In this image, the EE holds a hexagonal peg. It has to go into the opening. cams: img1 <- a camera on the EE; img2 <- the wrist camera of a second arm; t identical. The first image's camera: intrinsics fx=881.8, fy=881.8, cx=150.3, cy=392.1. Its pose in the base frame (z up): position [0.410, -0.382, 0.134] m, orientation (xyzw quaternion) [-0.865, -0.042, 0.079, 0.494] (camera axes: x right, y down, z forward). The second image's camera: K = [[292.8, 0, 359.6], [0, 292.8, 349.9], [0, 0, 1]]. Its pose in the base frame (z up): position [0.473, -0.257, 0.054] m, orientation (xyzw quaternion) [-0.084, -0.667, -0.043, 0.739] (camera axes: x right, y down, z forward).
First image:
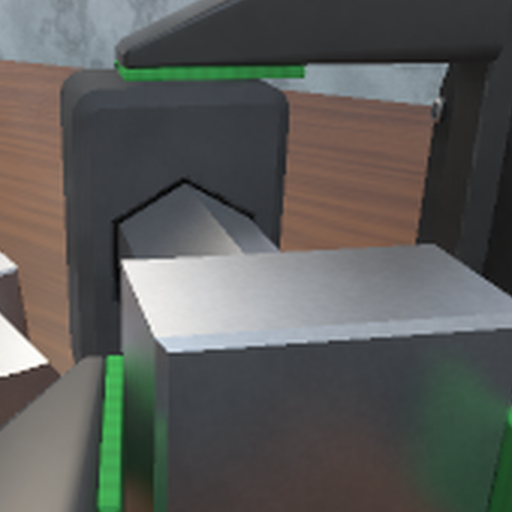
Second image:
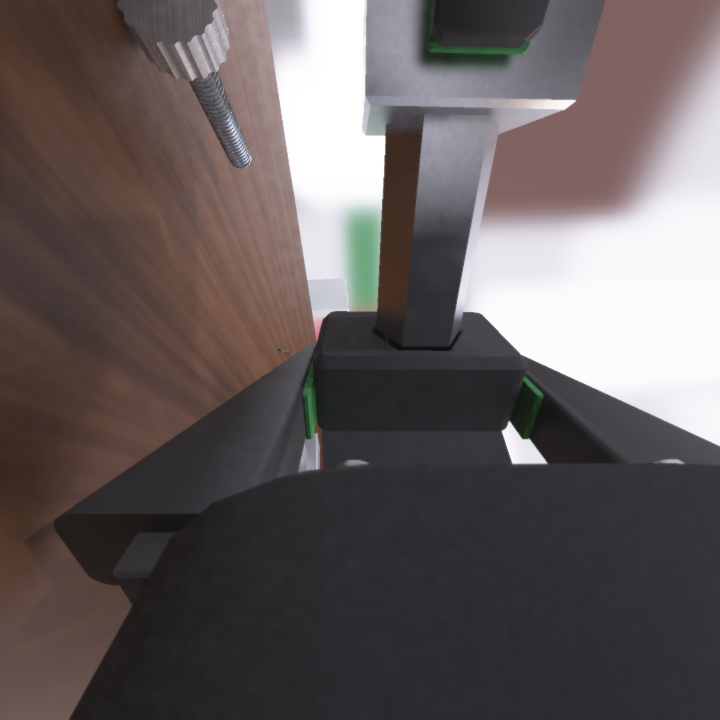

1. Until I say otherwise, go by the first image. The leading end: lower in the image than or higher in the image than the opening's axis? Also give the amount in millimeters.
0.4 mm higher
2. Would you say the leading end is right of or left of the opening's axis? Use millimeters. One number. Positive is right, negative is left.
0.0
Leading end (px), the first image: (184, 257)
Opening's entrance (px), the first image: (183, 259)
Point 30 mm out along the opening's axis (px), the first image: (229, 331)
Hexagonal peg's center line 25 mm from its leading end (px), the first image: (220, 315)
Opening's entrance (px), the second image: (416, 330)
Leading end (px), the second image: (418, 329)
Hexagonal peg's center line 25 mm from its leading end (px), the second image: (428, 239)
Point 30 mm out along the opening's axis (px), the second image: (429, 220)
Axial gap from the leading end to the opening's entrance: 0.4 mm
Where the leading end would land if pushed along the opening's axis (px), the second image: (417, 330)
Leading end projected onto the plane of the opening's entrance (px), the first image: (183, 257)
